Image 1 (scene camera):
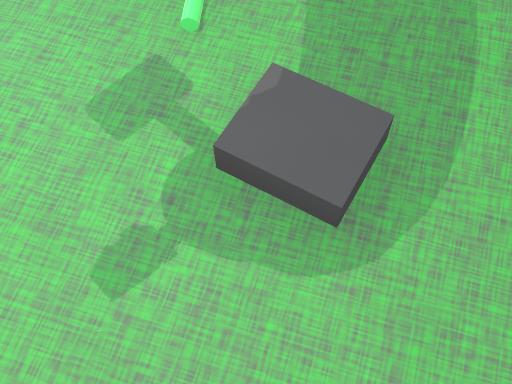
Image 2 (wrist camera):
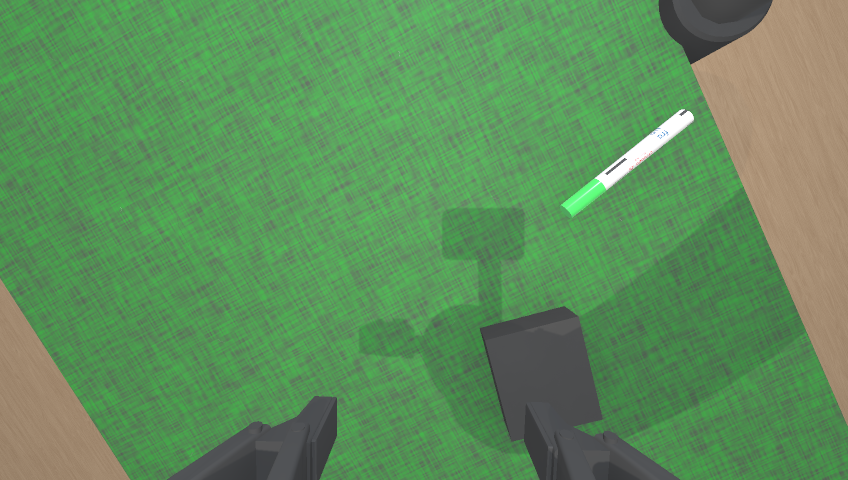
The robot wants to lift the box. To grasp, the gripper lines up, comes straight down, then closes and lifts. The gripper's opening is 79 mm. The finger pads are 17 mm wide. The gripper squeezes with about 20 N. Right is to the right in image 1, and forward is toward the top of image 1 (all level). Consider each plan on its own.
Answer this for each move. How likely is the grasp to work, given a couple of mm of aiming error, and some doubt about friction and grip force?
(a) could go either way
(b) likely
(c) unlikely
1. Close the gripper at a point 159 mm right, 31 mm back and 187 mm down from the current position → c
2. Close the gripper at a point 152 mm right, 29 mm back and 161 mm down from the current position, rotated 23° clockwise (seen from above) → c
